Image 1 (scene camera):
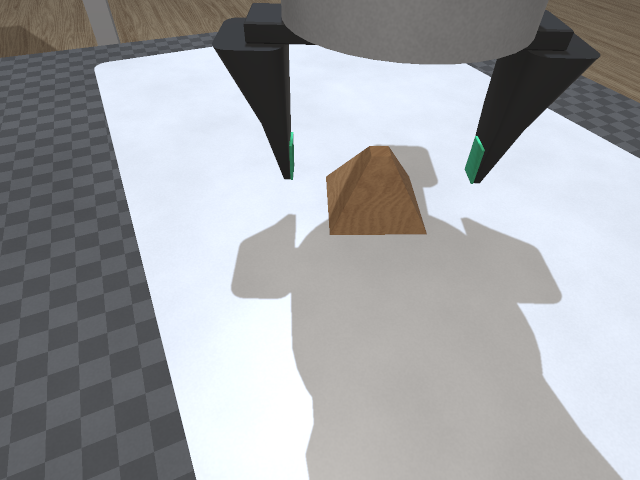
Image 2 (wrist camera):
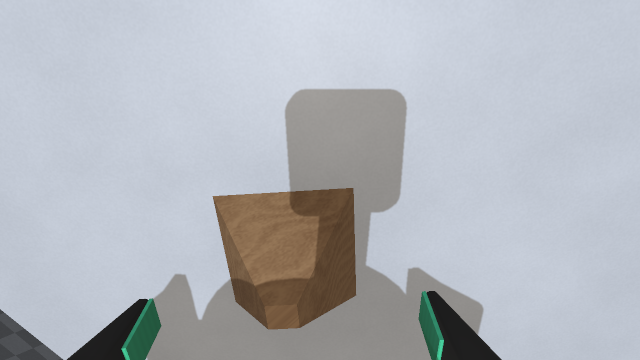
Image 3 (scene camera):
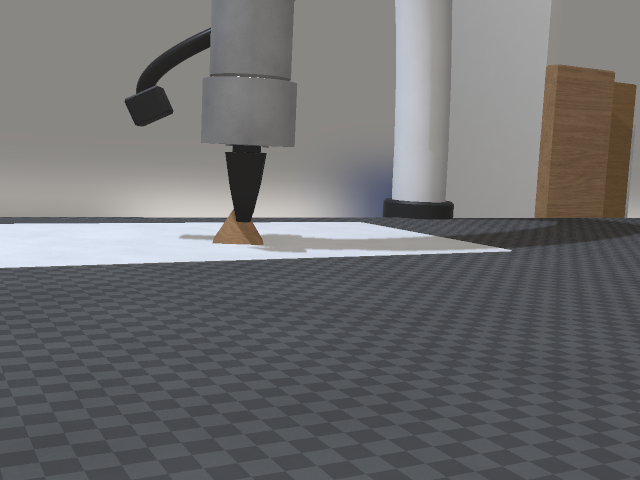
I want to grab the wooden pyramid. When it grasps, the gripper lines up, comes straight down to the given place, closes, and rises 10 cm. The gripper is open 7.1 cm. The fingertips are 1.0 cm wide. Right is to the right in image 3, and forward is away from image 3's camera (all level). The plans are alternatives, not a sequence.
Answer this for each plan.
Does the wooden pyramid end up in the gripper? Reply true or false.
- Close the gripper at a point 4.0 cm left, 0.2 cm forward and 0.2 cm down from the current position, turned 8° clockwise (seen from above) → false
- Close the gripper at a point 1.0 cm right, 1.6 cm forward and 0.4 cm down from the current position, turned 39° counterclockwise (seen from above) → false
